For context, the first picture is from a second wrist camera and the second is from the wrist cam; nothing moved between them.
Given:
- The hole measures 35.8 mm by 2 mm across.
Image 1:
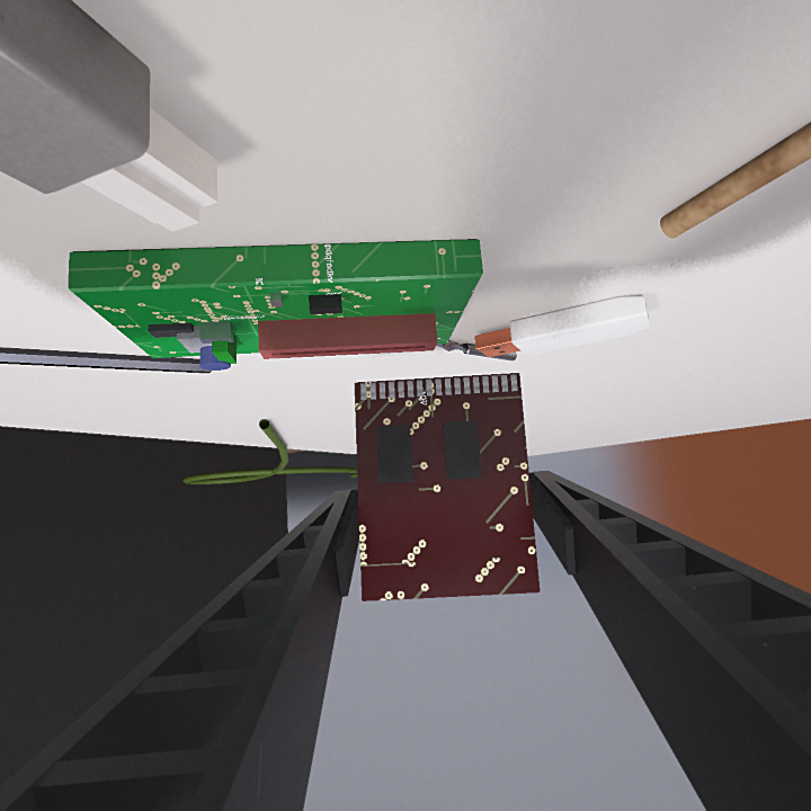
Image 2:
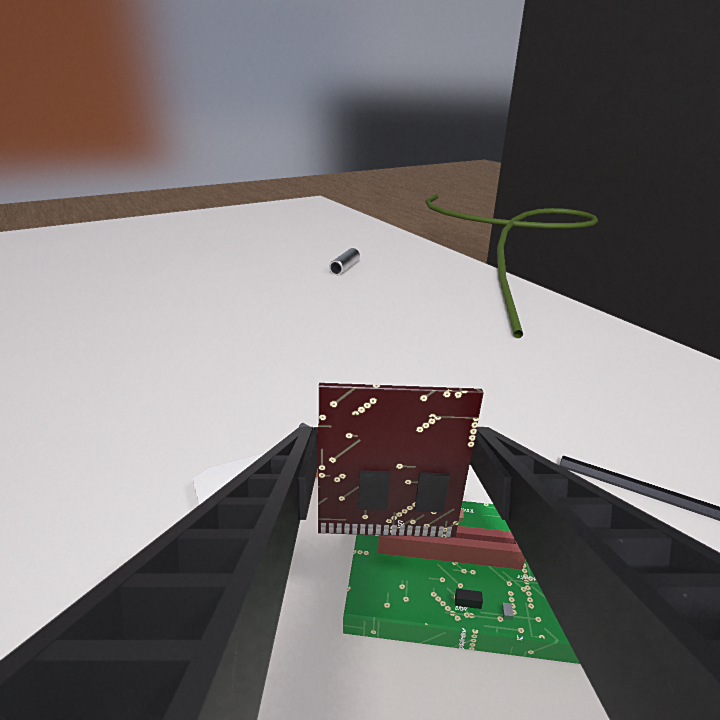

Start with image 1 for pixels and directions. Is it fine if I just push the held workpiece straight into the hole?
Not yet. Turn the held workpiece 7 degrees clockwise, as seen from its tail end. Move the held workpiece 19 mm left and 10 mm to the far side. Then push it straight in.
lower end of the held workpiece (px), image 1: (436, 378)
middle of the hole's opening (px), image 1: (349, 350)
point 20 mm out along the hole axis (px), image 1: (354, 434)
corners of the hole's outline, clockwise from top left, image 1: (271, 353), (425, 345), (424, 348), (273, 355)
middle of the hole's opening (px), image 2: (451, 534)
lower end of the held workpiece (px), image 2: (386, 533)
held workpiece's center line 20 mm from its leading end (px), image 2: (392, 474)
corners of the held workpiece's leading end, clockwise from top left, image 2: (318, 528), (454, 533), (455, 538), (317, 533)
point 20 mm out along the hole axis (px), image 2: (459, 482)
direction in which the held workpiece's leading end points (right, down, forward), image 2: [-0.04, 0.87, 0.50]
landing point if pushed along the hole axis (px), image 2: (384, 561)
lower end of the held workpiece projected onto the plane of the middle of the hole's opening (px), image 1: (432, 330)

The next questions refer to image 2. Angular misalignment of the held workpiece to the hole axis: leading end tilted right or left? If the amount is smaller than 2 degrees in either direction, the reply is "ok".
ok
